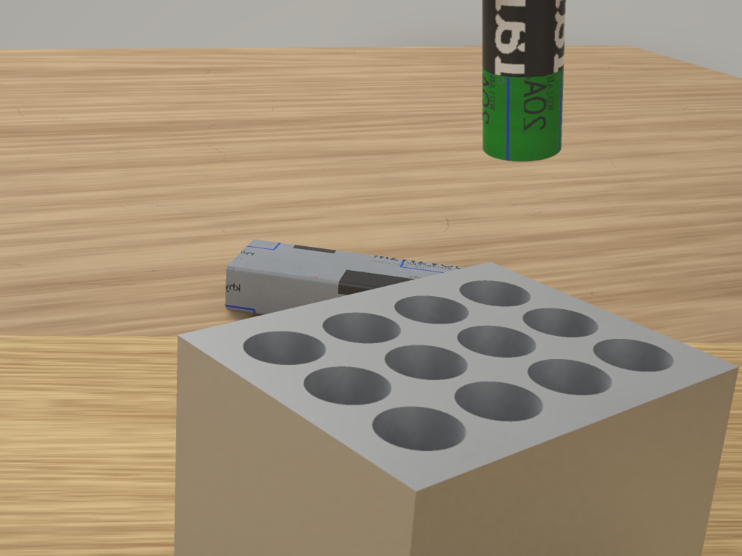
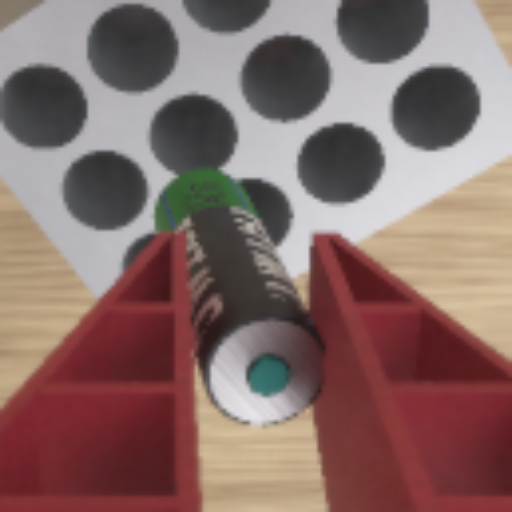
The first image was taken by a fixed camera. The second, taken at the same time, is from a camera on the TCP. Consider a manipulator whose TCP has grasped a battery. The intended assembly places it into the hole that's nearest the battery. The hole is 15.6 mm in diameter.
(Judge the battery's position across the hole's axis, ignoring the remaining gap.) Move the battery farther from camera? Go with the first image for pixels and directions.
Yes
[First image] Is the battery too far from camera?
No
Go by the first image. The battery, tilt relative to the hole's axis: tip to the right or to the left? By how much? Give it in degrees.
right, 6 degrees
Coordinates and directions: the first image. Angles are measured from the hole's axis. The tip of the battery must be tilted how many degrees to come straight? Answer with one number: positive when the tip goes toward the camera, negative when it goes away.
+6°
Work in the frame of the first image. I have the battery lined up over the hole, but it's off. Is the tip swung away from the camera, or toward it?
Away from the camera.
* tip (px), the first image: [521, 149]
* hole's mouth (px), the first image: [496, 341]
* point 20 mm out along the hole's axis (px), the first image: [508, 245]
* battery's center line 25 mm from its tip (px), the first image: [523, 12]
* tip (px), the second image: [201, 213]
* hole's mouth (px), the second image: [193, 136]
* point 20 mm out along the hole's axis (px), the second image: [195, 182]
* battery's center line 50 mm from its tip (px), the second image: [267, 372]
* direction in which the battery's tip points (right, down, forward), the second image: [-0.12, -0.42, 0.90]
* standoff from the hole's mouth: 39.7 mm
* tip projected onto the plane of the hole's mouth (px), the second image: [196, 117]
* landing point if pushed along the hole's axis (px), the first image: [497, 348]
